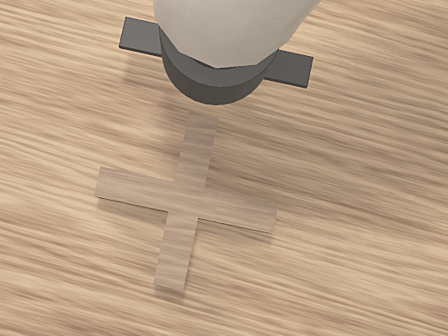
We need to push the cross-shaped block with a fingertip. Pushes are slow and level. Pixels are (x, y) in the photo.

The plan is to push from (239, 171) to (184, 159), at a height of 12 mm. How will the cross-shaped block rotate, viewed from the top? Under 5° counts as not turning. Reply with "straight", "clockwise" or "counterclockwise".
counterclockwise
